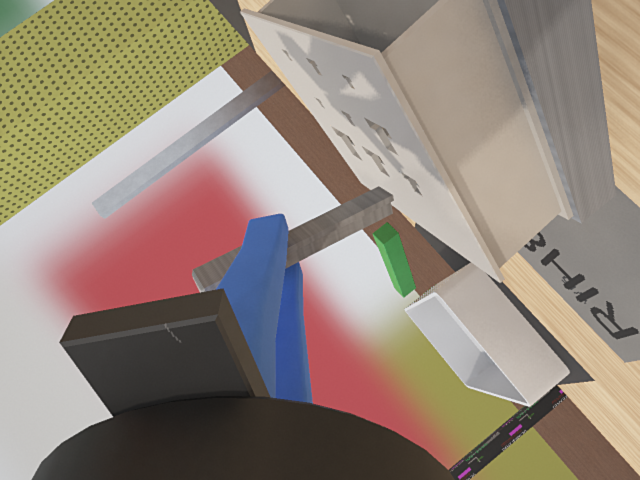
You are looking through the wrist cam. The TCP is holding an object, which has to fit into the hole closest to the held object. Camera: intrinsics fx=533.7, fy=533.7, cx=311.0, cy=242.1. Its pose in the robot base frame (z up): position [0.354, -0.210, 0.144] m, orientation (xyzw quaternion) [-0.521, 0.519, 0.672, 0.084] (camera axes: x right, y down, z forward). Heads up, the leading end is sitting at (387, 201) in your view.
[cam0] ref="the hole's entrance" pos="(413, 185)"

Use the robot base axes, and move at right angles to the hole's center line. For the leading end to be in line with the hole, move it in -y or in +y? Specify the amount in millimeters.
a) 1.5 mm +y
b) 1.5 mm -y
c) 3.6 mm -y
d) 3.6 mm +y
a
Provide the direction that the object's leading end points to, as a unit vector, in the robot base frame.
[-0.26, 0.03, -0.97]
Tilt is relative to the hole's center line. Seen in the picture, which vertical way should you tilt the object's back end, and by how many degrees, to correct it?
Down, 14°
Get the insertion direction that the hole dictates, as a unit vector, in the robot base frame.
[0.11, 0.00, -0.99]
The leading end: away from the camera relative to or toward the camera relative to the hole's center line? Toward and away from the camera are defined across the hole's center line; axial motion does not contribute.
toward
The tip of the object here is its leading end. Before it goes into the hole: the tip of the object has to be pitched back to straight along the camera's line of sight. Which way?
Toward the lens
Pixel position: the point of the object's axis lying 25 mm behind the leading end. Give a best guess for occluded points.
(321, 234)
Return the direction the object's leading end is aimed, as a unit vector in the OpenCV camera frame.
[0.86, -0.44, 0.26]
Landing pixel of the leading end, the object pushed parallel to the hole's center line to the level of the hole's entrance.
(411, 179)
